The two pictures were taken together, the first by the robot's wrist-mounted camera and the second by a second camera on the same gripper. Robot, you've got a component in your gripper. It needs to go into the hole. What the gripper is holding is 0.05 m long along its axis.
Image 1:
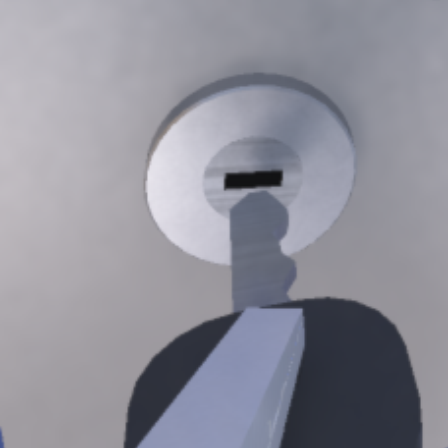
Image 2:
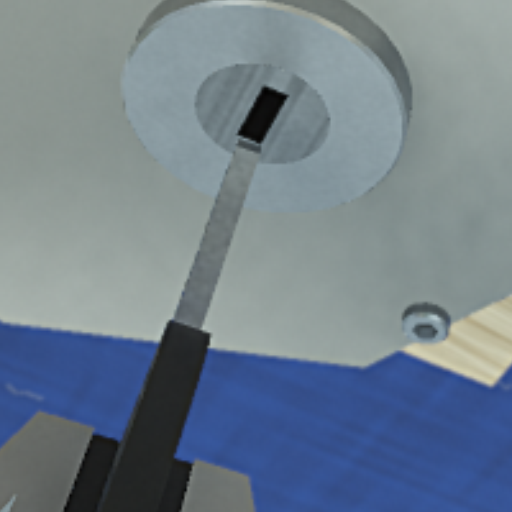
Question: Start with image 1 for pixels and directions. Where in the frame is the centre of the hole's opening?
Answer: (253, 179)

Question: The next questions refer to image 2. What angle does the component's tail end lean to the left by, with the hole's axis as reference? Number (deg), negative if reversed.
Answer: +1

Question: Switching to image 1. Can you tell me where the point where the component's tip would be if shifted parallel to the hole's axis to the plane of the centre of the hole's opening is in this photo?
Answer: (257, 181)

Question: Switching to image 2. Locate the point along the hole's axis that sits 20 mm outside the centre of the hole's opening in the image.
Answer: (205, 287)

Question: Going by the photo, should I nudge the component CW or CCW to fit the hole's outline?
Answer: Nudge it 5° CW.

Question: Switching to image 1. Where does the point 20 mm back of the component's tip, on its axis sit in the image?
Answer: (266, 301)

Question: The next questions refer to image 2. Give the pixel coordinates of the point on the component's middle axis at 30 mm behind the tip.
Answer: (139, 458)

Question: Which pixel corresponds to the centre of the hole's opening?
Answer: (262, 115)

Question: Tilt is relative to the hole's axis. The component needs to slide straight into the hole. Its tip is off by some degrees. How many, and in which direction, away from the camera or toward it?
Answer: 2 degrees, toward the camera.

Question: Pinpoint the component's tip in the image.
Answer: (247, 149)

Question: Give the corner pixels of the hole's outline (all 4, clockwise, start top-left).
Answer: (263, 84), (288, 95), (261, 144), (236, 134)

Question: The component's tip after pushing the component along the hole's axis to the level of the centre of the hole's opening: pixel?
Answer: (257, 117)

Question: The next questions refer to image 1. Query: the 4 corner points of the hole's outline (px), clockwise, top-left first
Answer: (224, 173), (282, 169), (282, 186), (224, 190)

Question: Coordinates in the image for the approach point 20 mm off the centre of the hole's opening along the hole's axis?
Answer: (255, 275)

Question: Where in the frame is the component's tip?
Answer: (258, 198)
